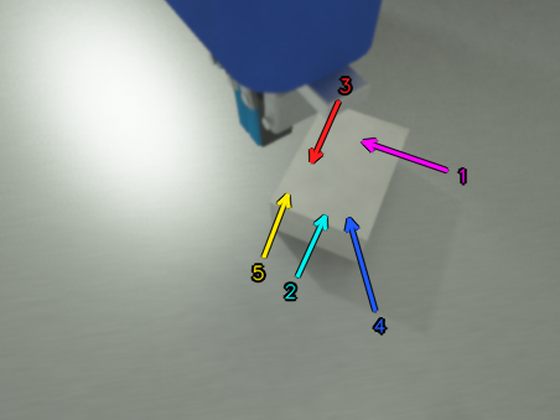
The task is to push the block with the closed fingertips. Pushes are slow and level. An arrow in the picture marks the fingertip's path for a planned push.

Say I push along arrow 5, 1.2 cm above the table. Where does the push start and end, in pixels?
From (264, 256) to (287, 195)

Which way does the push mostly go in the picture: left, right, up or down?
up

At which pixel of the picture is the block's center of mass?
(340, 178)

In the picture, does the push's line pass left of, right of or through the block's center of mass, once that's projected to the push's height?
Left of it

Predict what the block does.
It slides, and turns clockwise by about 25° (seen from above).
